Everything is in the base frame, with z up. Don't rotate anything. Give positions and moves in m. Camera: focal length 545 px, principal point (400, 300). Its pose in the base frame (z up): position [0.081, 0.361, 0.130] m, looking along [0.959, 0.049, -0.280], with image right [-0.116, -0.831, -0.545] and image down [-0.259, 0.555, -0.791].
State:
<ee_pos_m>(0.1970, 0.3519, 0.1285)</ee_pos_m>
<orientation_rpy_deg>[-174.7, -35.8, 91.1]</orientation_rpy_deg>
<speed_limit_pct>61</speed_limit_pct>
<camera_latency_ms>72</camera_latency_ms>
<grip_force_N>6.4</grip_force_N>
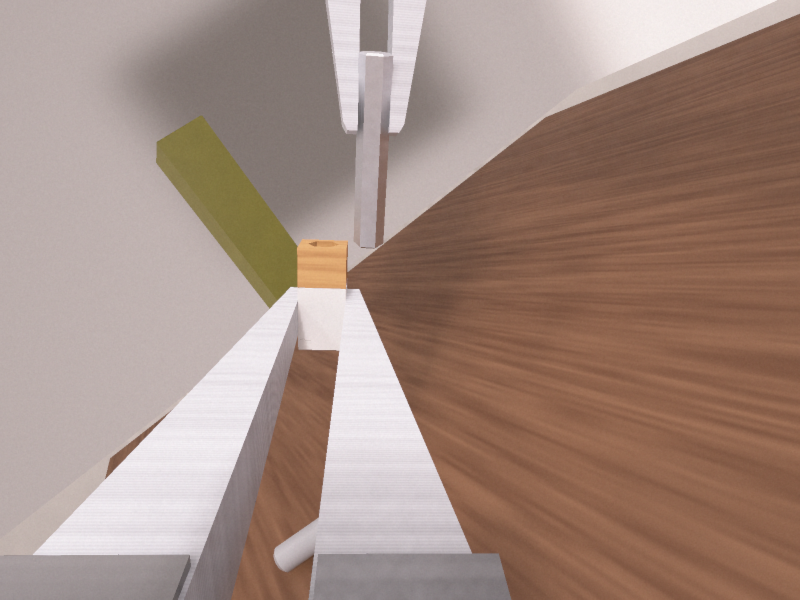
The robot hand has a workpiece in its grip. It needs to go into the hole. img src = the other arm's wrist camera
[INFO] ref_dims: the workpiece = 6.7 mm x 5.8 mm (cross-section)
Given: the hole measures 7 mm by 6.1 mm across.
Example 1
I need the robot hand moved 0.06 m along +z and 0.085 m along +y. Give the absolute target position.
(0.1970, 0.4369, 0.1885)
